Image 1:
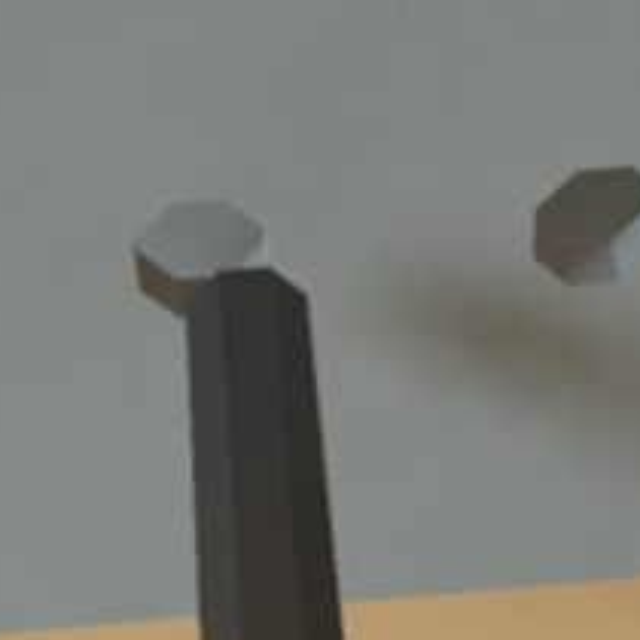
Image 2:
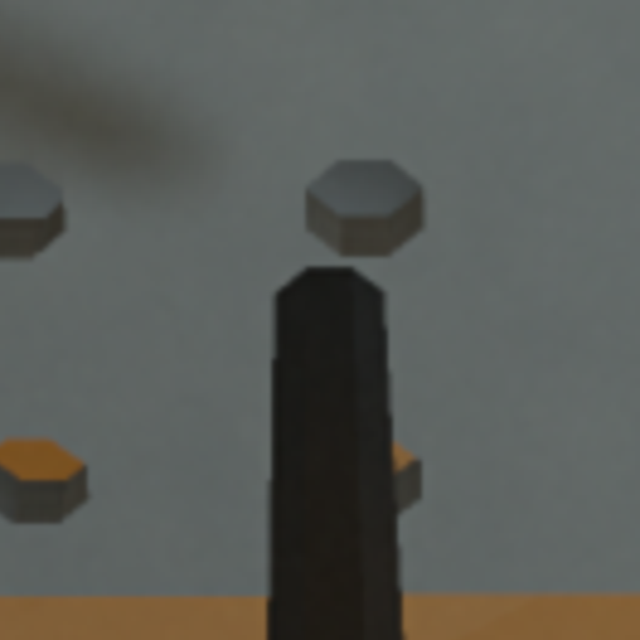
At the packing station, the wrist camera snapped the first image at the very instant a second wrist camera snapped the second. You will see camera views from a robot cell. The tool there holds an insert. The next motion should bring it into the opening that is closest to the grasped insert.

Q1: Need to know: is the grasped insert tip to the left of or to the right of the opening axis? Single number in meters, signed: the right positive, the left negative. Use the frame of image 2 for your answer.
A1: -0.003

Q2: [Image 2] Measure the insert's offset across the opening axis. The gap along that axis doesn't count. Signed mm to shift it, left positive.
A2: -3 mm

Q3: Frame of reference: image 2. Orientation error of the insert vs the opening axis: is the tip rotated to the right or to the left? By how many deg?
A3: left, 1 degree

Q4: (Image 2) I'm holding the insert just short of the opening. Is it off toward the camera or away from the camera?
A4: It's off away from the camera.

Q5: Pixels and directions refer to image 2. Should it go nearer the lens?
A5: Yes
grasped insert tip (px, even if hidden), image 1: x=247, y=316
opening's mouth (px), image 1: x=202, y=261
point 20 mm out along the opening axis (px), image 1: x=217, y=432
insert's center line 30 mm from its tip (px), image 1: x=269, y=603
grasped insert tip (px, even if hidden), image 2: x=329, y=305
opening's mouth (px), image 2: x=364, y=208
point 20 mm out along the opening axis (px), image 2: x=367, y=381
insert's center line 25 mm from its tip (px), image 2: x=334, y=566
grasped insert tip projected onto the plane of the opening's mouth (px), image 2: x=330, y=225
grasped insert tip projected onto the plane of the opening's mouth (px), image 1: x=238, y=237

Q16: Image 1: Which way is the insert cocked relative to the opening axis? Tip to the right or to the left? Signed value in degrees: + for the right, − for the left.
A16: 1

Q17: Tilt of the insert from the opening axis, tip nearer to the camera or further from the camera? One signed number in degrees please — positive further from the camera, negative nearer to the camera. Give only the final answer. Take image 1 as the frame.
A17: 1

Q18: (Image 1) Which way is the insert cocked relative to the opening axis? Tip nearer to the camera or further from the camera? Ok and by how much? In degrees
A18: further, 1 degree
